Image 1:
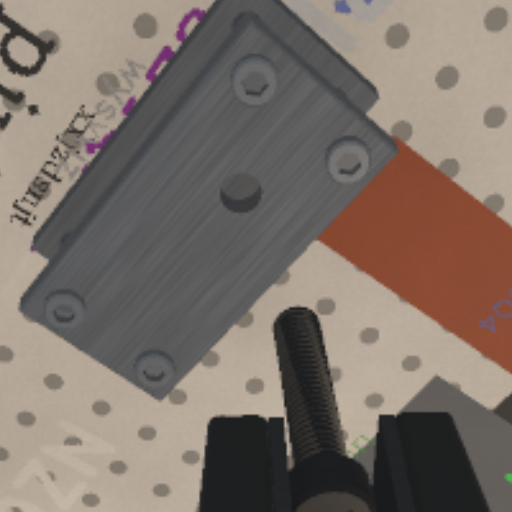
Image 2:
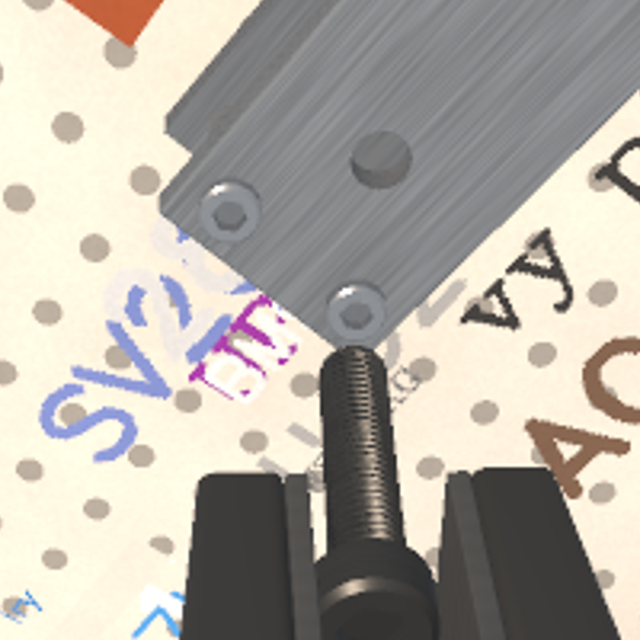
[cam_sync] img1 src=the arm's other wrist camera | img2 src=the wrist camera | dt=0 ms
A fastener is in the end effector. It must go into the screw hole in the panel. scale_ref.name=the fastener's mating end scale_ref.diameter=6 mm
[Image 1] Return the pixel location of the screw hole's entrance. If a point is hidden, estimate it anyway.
[240, 193]
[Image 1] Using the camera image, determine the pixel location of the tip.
[296, 325]
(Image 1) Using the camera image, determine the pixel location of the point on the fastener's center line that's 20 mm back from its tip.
[314, 425]
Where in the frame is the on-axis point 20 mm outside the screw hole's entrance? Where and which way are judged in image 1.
[246, 257]
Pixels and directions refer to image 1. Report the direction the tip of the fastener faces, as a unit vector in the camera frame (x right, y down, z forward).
[-0.05, -0.69, 0.72]
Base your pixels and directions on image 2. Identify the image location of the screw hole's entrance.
[381, 160]
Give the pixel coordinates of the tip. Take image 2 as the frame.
[352, 373]
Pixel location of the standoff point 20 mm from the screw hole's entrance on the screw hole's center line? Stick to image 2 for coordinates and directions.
[396, 248]
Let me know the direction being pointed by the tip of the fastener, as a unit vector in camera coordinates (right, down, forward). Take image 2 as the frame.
[0.02, -0.64, 0.77]
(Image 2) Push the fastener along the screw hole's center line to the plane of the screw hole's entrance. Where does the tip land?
[330, 174]
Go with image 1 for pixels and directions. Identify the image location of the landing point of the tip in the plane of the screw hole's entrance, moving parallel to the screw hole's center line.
[275, 183]
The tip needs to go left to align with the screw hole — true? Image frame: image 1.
Yes
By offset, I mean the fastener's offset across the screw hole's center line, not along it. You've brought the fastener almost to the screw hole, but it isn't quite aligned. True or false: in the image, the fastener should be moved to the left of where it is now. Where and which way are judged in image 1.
True
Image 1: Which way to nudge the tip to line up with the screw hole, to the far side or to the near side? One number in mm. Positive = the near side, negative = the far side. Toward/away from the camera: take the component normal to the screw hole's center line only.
-0.8
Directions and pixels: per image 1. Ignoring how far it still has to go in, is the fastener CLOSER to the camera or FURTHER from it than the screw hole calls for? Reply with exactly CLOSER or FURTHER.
CLOSER
